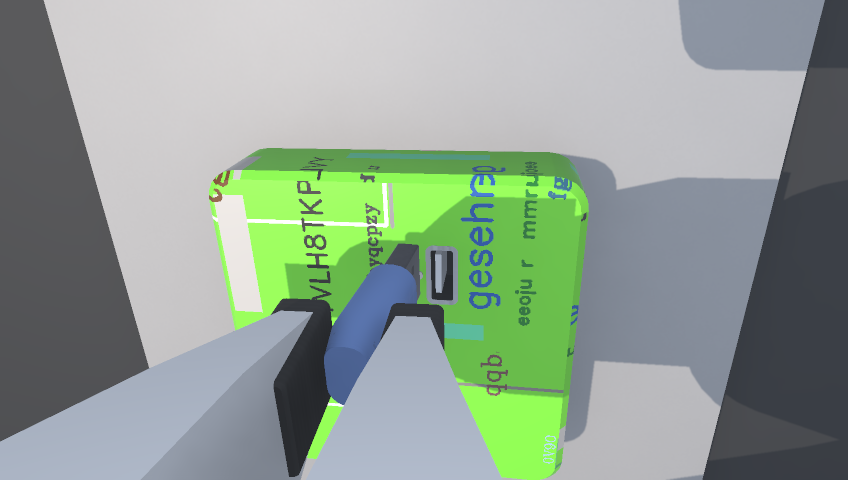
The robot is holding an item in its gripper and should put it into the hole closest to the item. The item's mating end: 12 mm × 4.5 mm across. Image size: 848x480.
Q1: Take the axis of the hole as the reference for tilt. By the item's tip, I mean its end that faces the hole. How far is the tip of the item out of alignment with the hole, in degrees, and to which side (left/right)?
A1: 5 degrees, right

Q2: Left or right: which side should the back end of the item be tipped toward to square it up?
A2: Right

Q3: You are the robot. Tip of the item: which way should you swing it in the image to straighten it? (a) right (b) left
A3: b

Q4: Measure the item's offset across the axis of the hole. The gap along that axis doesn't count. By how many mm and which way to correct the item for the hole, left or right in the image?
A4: 7.1 mm right

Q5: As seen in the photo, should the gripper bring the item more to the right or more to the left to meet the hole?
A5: It should bring it more to the right.

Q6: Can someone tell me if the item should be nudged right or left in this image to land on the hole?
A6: It should be nudged right.

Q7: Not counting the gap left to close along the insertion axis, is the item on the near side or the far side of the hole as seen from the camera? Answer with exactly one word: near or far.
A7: near

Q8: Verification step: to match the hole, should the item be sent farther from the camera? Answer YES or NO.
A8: YES
